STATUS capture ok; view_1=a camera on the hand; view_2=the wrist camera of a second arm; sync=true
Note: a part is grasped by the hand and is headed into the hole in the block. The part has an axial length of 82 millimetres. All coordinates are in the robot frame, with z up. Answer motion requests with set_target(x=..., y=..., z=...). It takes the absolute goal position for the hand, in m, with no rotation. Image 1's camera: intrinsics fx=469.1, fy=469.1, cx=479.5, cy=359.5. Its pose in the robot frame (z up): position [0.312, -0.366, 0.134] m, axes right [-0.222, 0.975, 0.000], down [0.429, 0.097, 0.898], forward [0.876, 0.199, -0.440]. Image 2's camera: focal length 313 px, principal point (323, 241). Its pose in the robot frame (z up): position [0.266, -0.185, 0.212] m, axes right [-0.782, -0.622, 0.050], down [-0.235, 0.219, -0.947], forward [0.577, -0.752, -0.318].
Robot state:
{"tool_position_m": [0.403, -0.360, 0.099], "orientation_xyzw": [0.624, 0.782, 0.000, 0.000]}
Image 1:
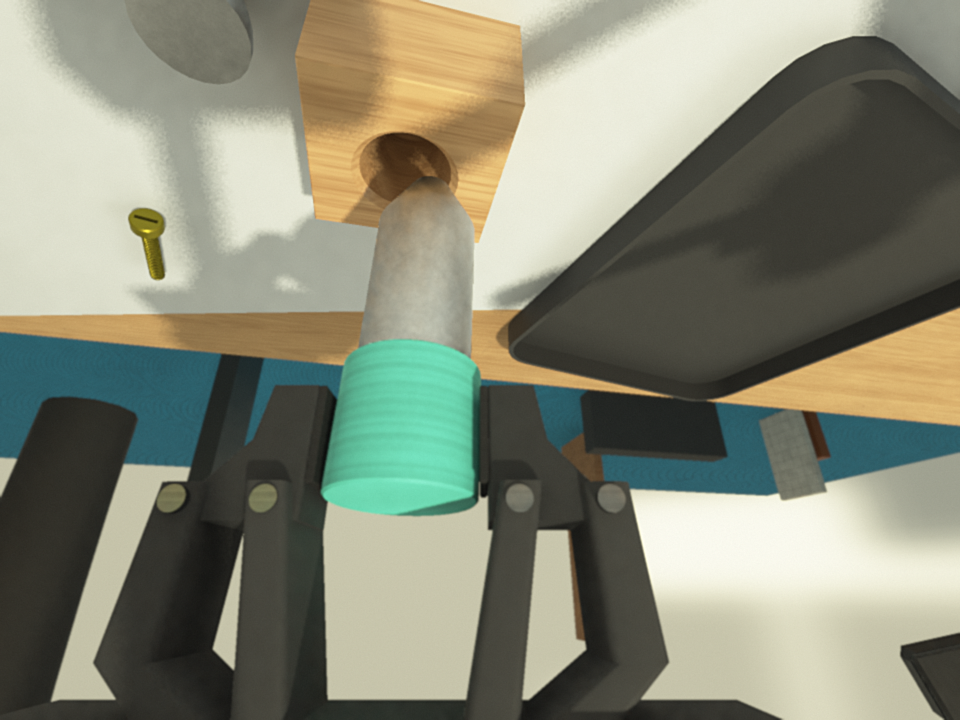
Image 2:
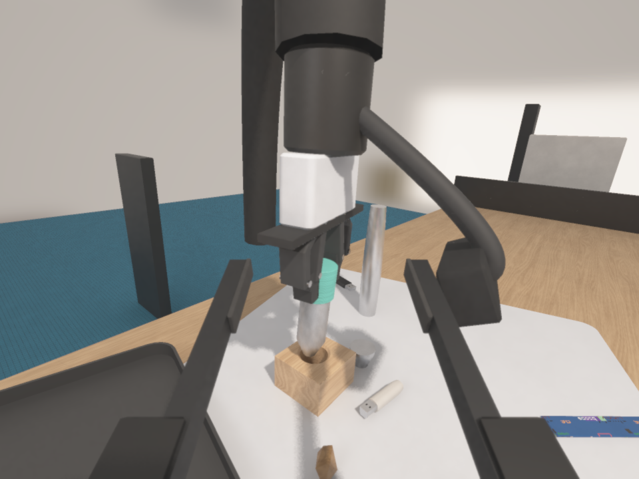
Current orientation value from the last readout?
[0.624, 0.782, 0.000, 0.000]
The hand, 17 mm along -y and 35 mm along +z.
set_target(x=0.403, y=-0.377, z=0.134)
